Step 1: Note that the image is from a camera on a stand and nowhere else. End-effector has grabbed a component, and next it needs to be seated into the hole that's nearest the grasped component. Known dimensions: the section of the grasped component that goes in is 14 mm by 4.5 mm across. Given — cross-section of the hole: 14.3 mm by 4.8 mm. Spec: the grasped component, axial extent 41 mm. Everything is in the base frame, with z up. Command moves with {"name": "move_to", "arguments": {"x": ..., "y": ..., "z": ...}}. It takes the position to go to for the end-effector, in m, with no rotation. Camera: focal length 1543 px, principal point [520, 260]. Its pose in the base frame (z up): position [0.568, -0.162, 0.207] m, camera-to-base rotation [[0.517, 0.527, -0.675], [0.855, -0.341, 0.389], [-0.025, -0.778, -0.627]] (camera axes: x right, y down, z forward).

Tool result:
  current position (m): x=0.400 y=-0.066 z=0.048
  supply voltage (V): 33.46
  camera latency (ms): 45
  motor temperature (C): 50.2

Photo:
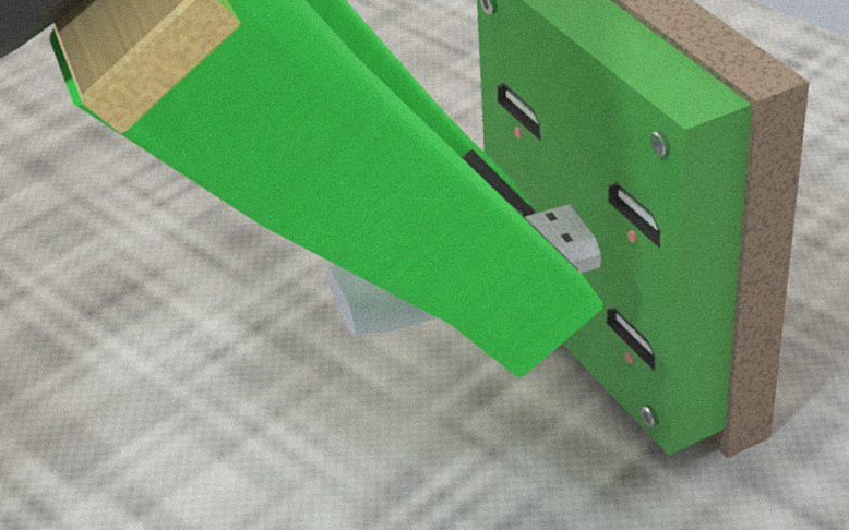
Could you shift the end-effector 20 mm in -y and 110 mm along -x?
{"name": "move_to", "arguments": {"x": 0.290, "y": -0.086, "z": 0.048}}
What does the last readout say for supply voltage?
33.46 V
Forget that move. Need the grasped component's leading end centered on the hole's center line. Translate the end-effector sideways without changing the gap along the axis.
{"name": "move_to", "arguments": {"x": 0.400, "y": -0.066, "z": 0.048}}
